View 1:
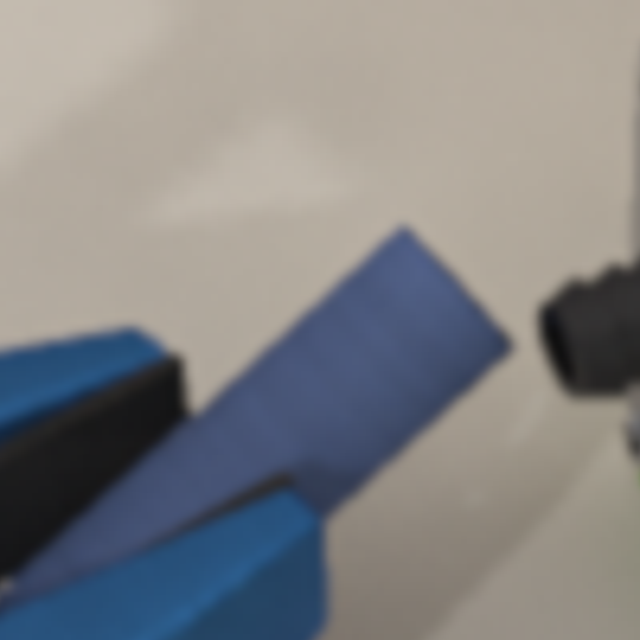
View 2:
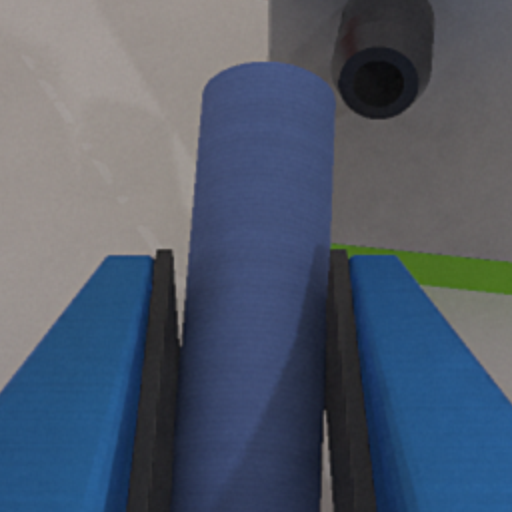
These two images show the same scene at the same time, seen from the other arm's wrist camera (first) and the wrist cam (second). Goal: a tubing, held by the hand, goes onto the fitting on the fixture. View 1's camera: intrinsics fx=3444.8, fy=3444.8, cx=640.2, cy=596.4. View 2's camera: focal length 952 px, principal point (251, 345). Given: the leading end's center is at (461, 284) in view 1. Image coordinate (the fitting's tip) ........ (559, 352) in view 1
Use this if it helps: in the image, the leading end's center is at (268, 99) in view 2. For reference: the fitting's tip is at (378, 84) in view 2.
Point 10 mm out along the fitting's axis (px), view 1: (448, 395)
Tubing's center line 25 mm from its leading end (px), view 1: (236, 489)
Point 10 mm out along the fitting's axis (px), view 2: (370, 134)
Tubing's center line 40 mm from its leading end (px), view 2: (245, 479)
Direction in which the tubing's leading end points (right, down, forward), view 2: [0.06, -0.95, 0.31]
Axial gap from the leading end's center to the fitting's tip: 3.3 mm
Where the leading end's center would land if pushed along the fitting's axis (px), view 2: (273, 83)
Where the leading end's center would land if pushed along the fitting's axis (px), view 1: (497, 271)
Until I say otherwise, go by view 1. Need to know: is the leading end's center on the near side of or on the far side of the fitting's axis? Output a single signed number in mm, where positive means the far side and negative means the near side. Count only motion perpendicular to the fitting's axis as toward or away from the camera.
7.7
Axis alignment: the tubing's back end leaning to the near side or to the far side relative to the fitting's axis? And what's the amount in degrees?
Far side, 19 degrees
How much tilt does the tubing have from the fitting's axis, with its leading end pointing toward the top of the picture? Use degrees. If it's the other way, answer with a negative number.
22
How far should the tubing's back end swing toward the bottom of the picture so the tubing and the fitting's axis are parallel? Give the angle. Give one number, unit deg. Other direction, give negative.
-22
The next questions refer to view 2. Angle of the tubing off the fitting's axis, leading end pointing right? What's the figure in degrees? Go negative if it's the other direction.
-9
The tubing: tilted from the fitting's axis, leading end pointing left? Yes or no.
Yes
